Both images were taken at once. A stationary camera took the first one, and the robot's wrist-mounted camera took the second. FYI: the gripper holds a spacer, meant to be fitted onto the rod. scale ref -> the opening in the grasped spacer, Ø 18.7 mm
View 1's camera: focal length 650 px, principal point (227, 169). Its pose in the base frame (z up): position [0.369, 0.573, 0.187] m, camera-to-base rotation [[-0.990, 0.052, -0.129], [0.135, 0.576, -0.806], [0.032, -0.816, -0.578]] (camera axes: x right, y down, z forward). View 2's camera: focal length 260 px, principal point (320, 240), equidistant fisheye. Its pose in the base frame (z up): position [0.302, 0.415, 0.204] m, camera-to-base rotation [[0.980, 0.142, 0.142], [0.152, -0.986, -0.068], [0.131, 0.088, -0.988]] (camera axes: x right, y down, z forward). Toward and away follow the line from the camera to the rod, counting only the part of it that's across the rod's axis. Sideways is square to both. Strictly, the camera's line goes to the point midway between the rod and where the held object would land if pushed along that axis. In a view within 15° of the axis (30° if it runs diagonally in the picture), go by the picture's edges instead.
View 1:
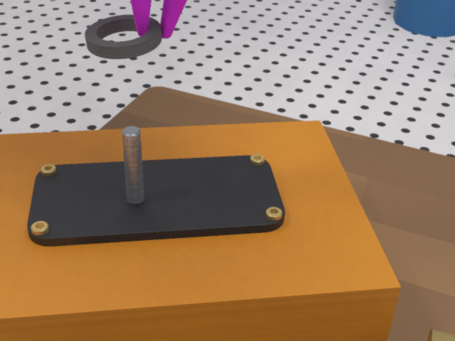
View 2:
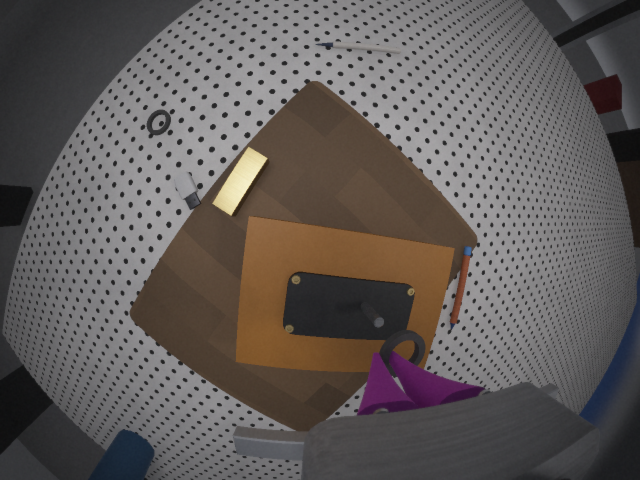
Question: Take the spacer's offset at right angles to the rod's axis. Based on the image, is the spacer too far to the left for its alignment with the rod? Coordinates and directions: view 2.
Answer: Yes
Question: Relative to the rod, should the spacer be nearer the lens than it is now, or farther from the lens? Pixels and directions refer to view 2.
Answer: Nearer
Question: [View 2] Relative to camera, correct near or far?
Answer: Near
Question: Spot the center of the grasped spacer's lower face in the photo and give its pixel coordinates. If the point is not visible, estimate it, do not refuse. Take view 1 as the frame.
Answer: (124, 42)
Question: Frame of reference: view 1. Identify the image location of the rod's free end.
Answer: (131, 129)
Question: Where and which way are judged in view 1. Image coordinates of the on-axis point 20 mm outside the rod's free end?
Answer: (128, 84)
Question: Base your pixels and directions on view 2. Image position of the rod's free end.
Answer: (379, 322)
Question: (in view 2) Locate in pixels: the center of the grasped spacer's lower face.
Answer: (400, 351)
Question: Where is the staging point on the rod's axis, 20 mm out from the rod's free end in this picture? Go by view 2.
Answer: (390, 335)
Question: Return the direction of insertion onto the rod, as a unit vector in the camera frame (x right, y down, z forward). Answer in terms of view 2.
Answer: [-0.13, -0.09, 0.99]
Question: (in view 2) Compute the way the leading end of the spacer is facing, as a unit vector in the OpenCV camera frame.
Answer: [-0.21, -0.08, 0.97]
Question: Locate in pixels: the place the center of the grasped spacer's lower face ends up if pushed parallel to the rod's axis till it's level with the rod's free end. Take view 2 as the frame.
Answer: (379, 327)
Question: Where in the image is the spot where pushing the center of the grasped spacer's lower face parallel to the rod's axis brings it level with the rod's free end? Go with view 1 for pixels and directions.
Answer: (129, 125)
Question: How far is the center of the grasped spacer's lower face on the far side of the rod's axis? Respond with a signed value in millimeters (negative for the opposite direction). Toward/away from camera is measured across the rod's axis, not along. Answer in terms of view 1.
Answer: 3.1
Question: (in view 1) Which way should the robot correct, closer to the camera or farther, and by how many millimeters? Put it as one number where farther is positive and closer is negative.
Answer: -3.1 mm
